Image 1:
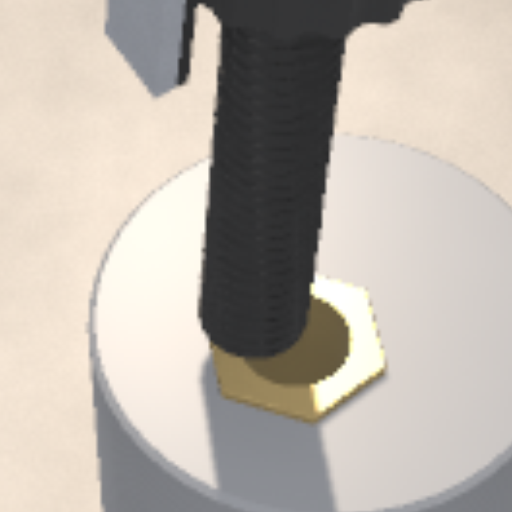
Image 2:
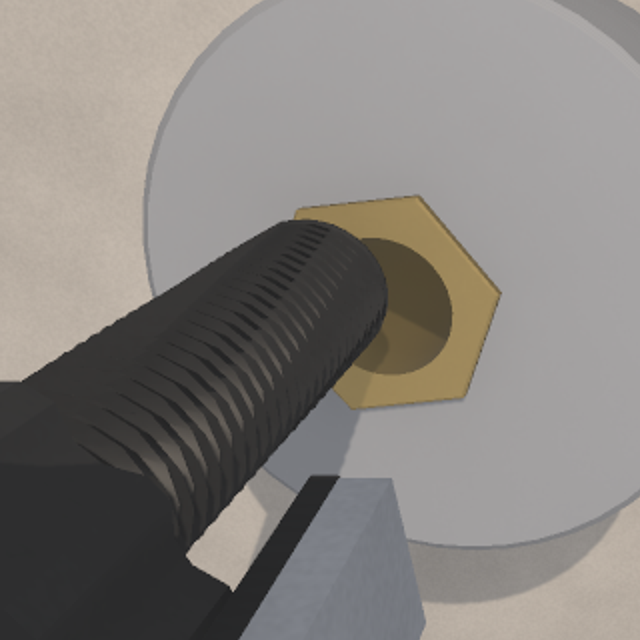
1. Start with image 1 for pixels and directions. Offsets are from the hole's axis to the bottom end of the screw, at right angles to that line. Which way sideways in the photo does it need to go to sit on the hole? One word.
right

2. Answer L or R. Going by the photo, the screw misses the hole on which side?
L

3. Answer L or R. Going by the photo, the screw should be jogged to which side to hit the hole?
R

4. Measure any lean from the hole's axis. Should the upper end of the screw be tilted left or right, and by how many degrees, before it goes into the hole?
Left, 3 degrees

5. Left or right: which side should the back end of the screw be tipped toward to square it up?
Left
